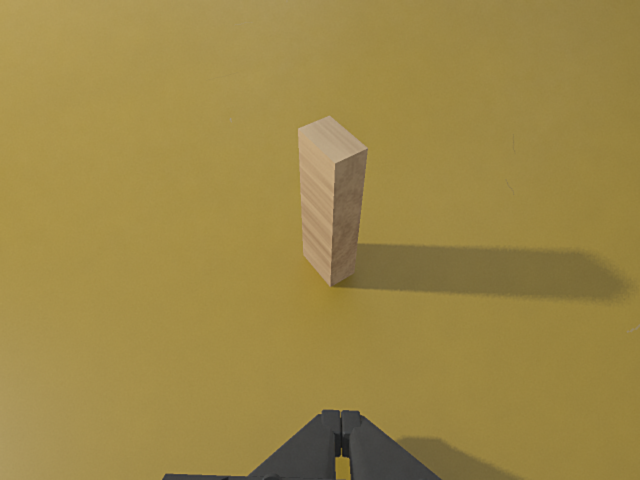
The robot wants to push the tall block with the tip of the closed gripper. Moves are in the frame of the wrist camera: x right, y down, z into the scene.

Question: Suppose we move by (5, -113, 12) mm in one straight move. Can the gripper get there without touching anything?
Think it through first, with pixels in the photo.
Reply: Path of the gripper's tip: (340, 421) to (351, 98)
Height above the table: 16 mm to 78 mm
After 74 mm, a finger hits the tall block at (333, 194).
Answer: No.
